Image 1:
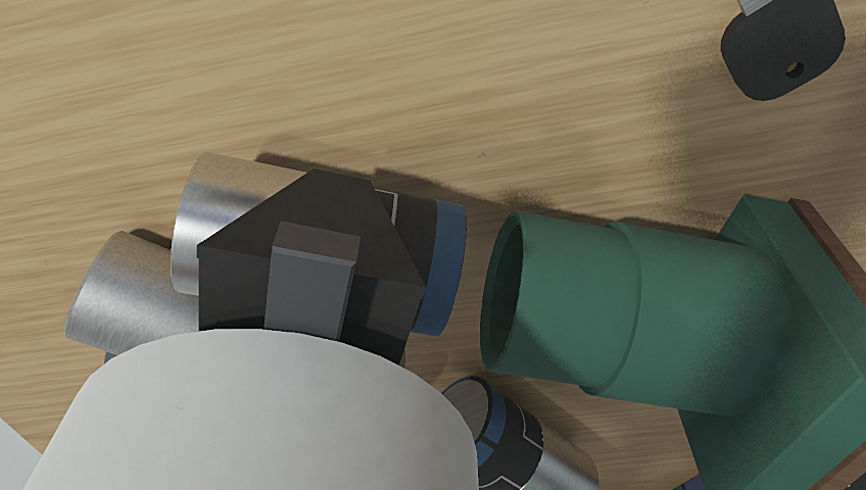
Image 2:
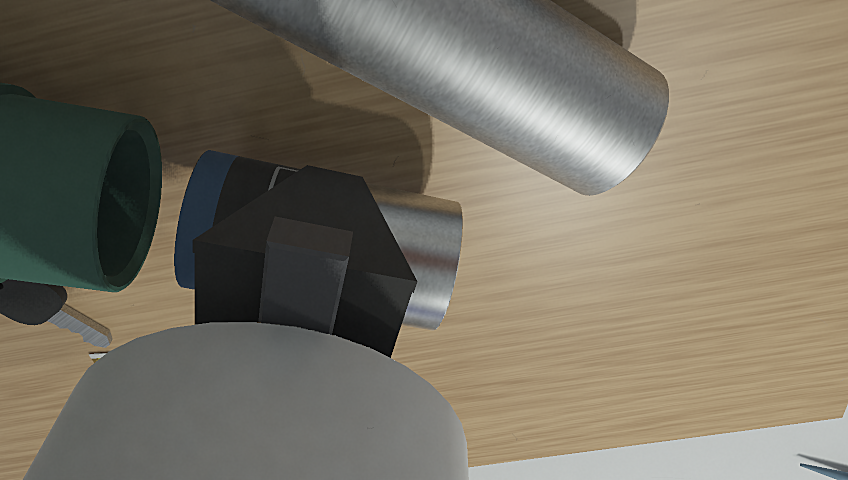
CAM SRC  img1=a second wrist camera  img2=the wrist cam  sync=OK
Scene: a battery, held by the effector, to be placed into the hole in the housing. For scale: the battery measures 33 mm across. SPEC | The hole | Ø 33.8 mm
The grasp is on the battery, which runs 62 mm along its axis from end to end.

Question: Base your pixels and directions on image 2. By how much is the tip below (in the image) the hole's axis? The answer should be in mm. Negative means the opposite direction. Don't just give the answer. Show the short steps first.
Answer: Tip at [196, 218], hole at [133, 204]
Gap along the axis ≈ 13.5 mm
Pushed straight in, it lands at [136, 209]
Its miss has a component of 4.2 px toward the bottom of the picture
Scale that way ≈ 4.33 px/mm
Offset = 4.2 / 4.33 = 1.0 mm
Answer: +1.0

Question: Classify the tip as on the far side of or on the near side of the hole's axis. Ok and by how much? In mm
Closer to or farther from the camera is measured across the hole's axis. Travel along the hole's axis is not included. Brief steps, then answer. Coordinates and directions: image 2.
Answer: Image 2: tip at [196, 218], hole at [133, 204]
Image 1: tip at [449, 270], hole at [499, 289]
Let g be the gap along the axis, d the offset away from image 2's camera, and s the offset downward in image 2
s ≈ 1.0 mm
In image 2 it looks 13.6 mm out along the axis: 0.95 g + 0.31 d = 13.6
In image 1 it looks -2.6 mm across the axis (down is positive): -0.99 d - 0.14 s = -2.6
Solving: g = 13.5 mm, d = 2.5 mm
Answer: 2.5 mm to the far side

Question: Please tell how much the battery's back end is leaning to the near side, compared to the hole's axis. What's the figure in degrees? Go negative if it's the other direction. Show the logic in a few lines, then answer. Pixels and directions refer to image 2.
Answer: If it were straight, the battery would be seen about 77° from end-on
It's seen about 77° from end-on
Its back end leans 77 - 77 = 0°
Answer: 0
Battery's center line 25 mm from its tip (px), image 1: [348, 251]
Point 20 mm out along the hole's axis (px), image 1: [421, 276]
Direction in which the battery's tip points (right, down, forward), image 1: [0.97, 0.19, 0.16]
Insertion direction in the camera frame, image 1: [0.98, 0.17, 0.12]
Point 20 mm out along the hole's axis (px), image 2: [223, 218]
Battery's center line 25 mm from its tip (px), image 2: [302, 238]
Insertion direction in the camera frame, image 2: [-0.98, -0.15, -0.15]
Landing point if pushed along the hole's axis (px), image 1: [501, 279]
